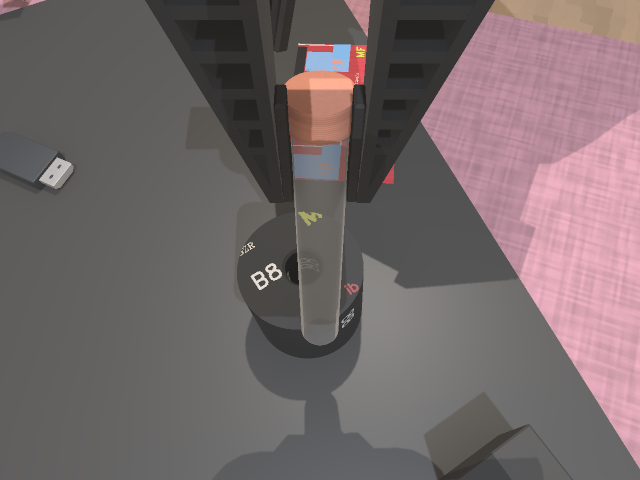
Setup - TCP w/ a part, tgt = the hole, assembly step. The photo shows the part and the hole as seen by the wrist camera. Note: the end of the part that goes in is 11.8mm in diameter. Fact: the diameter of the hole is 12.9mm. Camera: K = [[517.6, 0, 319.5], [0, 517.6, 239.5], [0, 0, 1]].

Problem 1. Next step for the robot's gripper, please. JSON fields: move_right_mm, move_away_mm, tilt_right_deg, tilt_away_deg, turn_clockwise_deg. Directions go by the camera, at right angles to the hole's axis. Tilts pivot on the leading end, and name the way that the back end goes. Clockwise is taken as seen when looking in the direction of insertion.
{"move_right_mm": -0.9, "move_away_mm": 24.3, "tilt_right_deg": -6, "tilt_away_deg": -13, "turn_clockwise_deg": 0}
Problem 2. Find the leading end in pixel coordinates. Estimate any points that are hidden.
(320, 330)
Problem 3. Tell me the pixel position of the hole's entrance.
(303, 266)
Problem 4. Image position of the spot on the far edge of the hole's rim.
(299, 250)
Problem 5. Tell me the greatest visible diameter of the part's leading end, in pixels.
33
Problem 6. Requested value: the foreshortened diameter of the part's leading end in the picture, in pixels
29
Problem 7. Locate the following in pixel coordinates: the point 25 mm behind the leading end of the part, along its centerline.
(320, 285)
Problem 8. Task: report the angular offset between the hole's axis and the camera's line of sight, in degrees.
23
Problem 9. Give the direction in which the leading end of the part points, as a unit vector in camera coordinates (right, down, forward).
[0.00, 0.64, 0.77]
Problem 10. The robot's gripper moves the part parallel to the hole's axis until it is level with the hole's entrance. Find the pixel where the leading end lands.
(320, 332)
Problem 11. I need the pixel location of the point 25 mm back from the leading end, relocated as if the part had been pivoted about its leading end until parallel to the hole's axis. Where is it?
(314, 305)
